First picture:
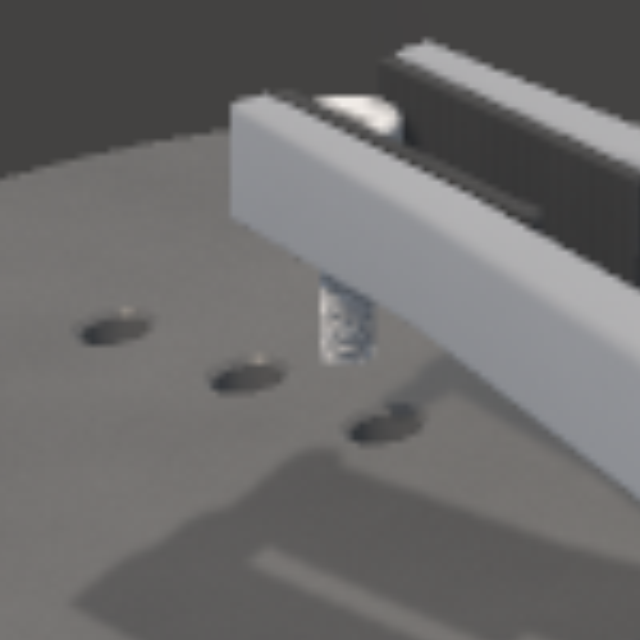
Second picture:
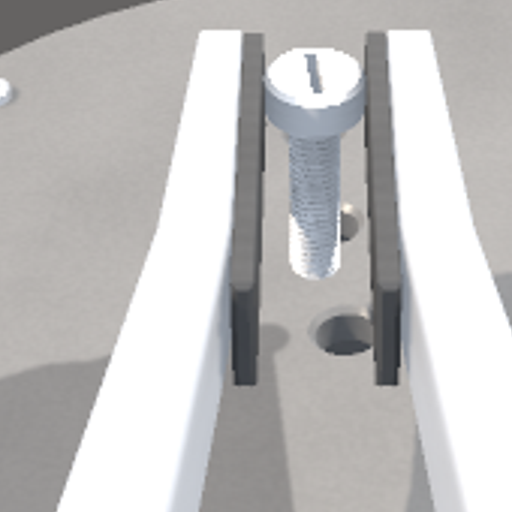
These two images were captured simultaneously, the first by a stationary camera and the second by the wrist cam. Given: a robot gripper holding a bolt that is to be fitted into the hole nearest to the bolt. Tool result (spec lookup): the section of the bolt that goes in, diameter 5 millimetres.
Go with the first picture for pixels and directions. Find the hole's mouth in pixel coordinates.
(384, 424)
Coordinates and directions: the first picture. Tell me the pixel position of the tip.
(346, 353)
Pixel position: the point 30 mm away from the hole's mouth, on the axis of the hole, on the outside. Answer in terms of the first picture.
(357, 117)
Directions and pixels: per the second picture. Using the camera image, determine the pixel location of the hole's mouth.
(346, 329)
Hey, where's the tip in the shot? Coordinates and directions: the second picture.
(315, 264)
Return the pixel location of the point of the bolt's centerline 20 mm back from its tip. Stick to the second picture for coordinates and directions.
(314, 100)
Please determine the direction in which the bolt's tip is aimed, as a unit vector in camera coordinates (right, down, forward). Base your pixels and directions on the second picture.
[0.02, 0.85, 0.52]
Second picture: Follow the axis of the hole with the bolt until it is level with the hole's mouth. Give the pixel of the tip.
(320, 324)
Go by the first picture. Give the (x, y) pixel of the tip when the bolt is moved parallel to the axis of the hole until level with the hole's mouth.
(353, 431)
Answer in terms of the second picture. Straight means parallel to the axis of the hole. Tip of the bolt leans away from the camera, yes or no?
Yes
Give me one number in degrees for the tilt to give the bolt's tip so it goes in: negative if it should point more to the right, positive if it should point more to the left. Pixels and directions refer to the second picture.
-4°
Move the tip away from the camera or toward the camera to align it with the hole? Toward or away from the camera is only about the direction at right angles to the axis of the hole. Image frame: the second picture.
Toward
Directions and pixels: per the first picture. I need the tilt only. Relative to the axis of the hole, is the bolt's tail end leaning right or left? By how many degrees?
Right, 5°
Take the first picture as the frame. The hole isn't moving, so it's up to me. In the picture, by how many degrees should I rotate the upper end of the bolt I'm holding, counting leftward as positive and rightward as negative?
5°
